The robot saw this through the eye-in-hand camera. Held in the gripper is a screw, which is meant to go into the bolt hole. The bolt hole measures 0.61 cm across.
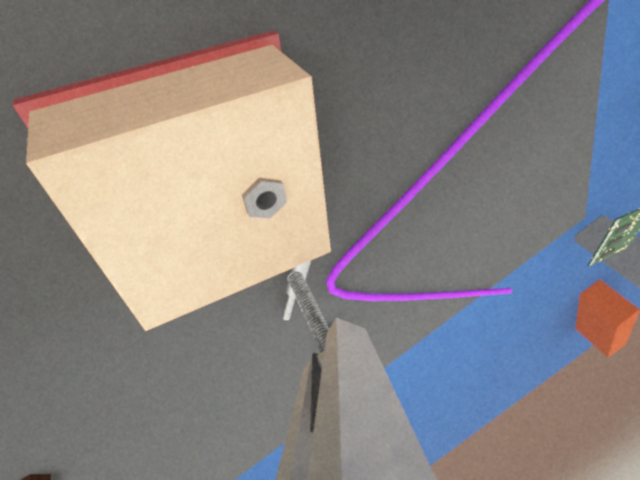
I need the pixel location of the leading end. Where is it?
(294, 276)

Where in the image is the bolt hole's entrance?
(266, 200)

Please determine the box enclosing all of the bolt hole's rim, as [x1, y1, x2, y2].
[255, 191, 276, 210]

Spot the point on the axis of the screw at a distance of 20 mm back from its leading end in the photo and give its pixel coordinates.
(319, 328)

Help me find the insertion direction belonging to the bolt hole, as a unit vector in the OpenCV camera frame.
[-0.44, -0.61, 0.66]

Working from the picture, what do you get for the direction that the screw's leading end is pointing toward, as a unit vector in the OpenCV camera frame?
[-0.39, -0.68, 0.62]

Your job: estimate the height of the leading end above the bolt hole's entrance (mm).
5.5 mm

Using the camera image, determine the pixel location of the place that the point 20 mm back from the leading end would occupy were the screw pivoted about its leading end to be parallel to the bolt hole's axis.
(323, 323)

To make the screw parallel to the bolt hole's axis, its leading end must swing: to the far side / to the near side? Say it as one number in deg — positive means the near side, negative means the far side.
-3

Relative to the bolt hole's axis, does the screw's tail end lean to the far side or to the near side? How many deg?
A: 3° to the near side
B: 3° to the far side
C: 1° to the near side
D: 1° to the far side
B

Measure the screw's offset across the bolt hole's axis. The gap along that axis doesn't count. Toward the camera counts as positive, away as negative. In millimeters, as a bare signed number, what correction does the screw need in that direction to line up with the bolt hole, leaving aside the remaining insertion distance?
27.2

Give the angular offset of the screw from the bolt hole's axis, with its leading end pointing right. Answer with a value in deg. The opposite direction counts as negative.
5

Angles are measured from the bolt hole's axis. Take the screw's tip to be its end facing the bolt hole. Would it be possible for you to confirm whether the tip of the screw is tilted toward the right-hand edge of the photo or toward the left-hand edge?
It is tilted toward the right-hand edge.
